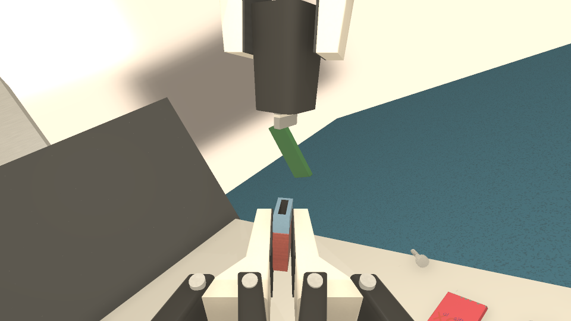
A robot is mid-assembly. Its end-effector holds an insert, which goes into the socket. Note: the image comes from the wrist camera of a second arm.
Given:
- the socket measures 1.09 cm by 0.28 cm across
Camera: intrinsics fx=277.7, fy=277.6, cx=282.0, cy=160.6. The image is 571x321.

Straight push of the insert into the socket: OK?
No. Roll the insert 28° counterclockwise, as seen from its back end. Then guide it straight in.
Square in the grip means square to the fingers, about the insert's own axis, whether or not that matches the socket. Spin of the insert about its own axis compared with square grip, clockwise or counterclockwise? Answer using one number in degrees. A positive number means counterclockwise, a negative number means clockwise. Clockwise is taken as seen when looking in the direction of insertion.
-19
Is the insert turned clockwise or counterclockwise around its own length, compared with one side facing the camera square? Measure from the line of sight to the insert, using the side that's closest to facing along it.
clockwise
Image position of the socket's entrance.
(283, 206)
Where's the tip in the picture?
(285, 126)
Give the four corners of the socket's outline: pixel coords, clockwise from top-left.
(281, 199), (288, 200), (285, 214), (277, 213)
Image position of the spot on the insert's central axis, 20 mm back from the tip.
(287, 63)
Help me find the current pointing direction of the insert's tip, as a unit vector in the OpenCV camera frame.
[-0.03, 0.94, 0.34]
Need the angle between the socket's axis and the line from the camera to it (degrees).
61
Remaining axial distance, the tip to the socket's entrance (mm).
30.5 mm
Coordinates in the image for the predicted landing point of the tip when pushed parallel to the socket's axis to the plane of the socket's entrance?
(283, 206)
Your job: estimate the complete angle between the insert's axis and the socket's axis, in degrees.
0
